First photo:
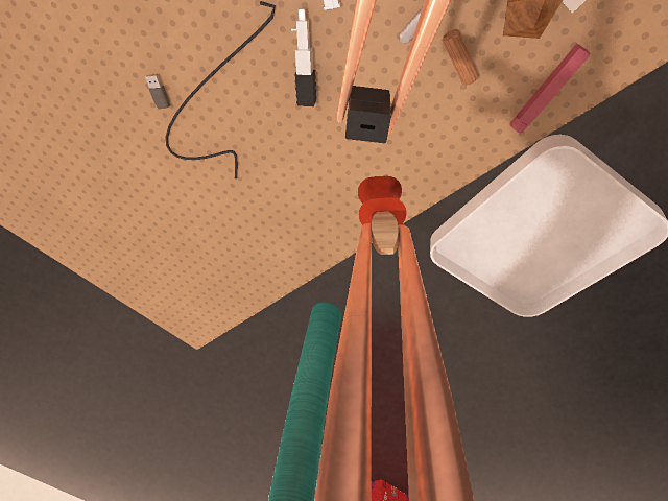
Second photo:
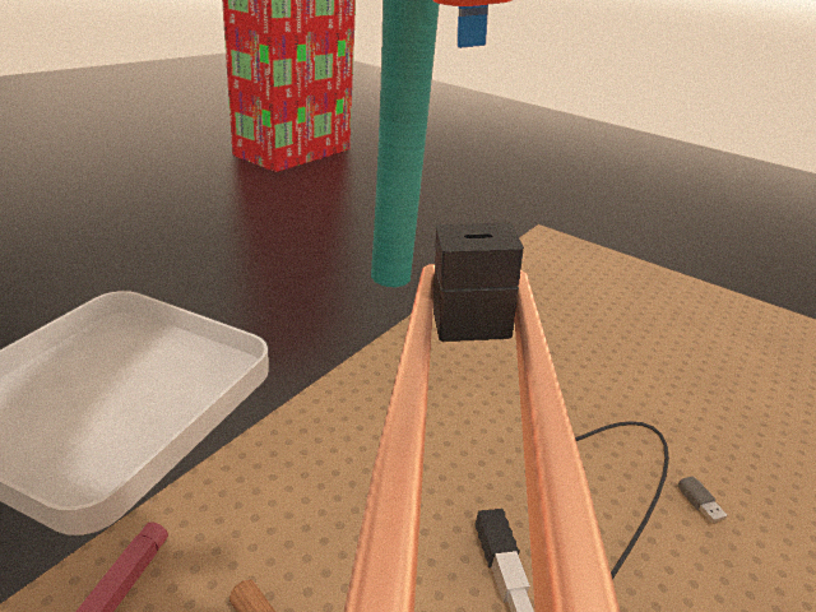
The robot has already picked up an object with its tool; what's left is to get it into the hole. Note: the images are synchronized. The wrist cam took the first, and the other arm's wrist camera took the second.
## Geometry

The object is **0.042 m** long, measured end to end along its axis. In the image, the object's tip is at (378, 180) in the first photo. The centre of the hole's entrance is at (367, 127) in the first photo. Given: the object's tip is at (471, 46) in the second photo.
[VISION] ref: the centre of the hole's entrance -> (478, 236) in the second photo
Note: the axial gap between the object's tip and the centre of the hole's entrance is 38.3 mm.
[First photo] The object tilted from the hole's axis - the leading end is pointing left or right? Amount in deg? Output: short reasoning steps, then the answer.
Leading end at (378, 180)
30 mm back along its center line: (384, 227)
If it were straight, that would be at (378, 237)
The difference has a component of 5.1 px right
At about 3.38 px/mm, that's 5.1 / 3.38 = 1.5 mm
Its rear end leans asin(1.5 / 30) = 3° that way, so its leading end points left
So: 3 degrees left
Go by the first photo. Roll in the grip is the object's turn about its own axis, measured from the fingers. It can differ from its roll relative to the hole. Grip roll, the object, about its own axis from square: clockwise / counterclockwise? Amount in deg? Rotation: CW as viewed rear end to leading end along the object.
5 degrees counterclockwise
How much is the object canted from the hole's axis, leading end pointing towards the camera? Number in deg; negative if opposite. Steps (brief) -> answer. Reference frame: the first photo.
If it were straight, the object would be seen about 34° from end-on
It's seen about 28° from end-on
Its rear end leans 34 - 28 = 6° towards the camera, so its leading end points away from the camera
So: -6
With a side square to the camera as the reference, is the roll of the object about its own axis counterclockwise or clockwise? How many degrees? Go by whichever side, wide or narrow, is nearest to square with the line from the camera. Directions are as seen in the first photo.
5 degrees clockwise
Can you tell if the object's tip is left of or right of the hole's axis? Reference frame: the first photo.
right
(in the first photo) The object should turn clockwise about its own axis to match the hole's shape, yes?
yes
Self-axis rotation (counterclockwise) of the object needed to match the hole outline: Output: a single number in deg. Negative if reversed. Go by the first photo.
-10
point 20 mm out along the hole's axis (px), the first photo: (367, 152)
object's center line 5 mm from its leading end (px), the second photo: (472, 15)
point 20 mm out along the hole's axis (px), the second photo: (485, 145)
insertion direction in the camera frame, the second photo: [0.00, 0.83, 0.55]
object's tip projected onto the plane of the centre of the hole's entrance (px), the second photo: (460, 237)
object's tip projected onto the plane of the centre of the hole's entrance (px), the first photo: (377, 127)
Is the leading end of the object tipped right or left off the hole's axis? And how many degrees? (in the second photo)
1 degree right
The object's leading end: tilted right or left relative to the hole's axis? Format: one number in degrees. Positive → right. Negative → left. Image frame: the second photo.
1
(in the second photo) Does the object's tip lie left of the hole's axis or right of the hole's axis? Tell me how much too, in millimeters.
3.9 mm left
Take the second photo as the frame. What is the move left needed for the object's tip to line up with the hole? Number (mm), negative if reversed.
-3.9
